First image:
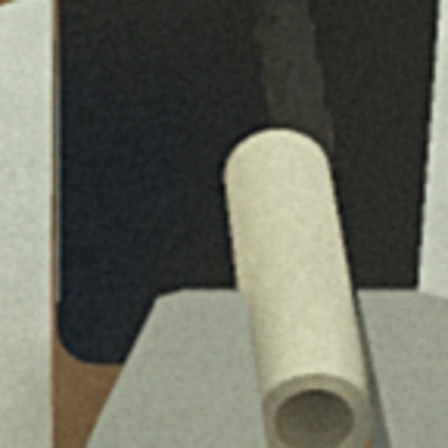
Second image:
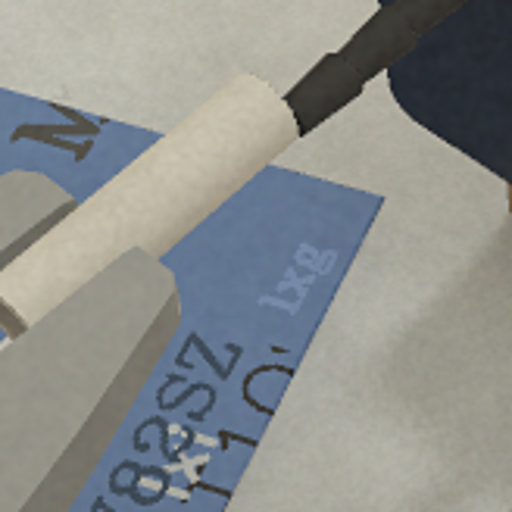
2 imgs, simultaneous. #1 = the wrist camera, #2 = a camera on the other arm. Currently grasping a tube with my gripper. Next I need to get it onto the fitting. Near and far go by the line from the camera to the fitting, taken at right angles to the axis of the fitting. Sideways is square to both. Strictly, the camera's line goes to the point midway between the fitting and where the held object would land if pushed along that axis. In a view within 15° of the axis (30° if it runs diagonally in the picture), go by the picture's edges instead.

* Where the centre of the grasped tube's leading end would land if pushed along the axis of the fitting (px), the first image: (276, 171)
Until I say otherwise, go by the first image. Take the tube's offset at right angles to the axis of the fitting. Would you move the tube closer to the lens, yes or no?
No
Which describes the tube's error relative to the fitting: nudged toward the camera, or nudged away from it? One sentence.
It's nudged toward the camera.
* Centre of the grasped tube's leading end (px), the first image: (276, 172)
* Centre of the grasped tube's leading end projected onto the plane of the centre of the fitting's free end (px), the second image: (270, 104)
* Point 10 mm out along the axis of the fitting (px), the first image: (322, 251)
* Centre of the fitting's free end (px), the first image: (309, 174)
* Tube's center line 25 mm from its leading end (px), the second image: (53, 288)
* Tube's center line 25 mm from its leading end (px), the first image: (307, 379)
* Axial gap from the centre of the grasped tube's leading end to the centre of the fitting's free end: 0.000 m
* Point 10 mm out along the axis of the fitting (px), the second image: (208, 190)
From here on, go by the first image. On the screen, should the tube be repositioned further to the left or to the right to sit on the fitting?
It should be repositioned further to the right.
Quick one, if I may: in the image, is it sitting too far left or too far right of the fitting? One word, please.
left
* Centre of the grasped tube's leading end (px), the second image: (268, 105)
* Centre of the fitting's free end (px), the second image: (290, 120)
